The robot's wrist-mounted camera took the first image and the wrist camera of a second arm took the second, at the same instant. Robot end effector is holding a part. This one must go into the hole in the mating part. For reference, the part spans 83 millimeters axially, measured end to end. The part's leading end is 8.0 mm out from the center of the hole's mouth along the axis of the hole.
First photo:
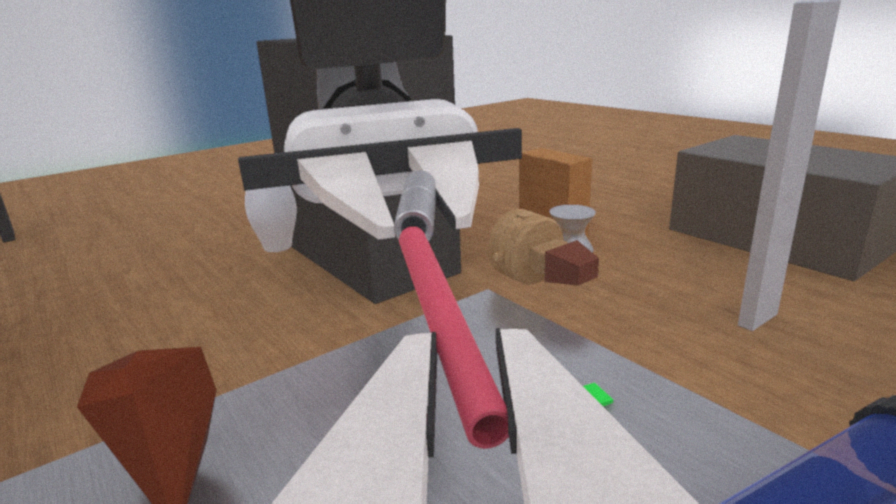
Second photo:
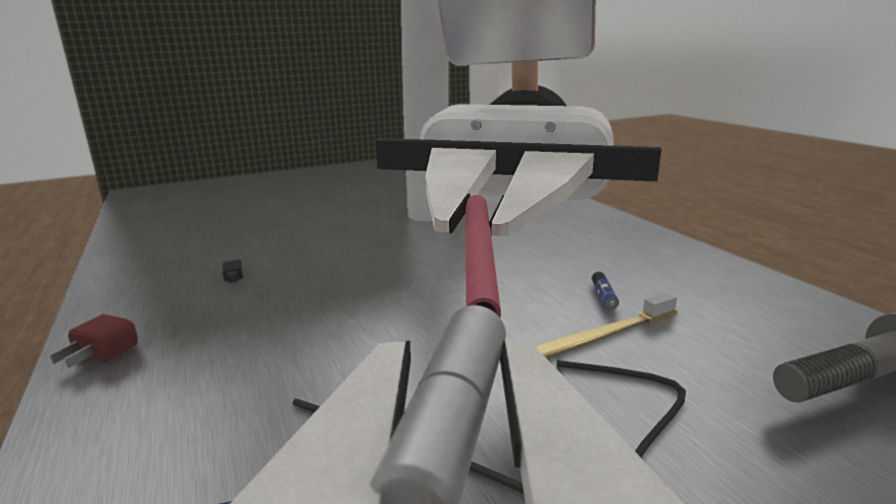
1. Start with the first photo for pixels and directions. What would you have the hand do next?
Tilt the part's back end 11° to the left and 2° away from the viewer, pivoting on its tip. Then guide it straight in.
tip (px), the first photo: (412,239)
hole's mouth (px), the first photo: (413,229)
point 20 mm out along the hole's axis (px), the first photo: (409,255)
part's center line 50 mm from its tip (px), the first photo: (447,324)
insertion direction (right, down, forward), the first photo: [0.00, -0.39, 0.92]
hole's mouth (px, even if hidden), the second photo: (477,331)
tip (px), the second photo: (483,313)
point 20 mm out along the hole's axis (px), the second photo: (492,290)
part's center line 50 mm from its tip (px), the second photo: (478,236)
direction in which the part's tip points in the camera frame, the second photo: [-0.03, 0.36, -0.93]
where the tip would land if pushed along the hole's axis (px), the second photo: (476,331)
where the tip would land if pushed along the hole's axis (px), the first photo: (413,229)
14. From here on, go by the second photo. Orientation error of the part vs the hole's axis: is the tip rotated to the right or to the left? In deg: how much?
right, 11°
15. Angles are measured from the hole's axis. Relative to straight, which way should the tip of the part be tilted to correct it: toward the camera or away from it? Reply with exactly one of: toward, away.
away
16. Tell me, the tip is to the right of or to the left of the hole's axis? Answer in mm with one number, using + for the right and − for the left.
0.0
